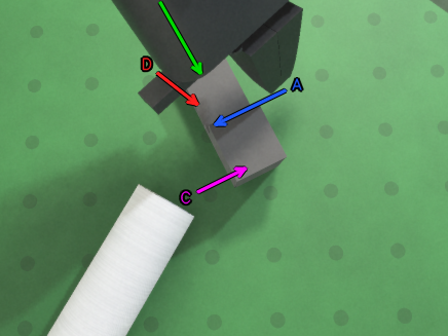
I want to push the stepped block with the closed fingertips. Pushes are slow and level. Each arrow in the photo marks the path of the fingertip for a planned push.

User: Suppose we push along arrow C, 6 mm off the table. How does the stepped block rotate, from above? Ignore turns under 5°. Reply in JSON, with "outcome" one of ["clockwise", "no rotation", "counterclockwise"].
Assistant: {"outcome": "counterclockwise"}
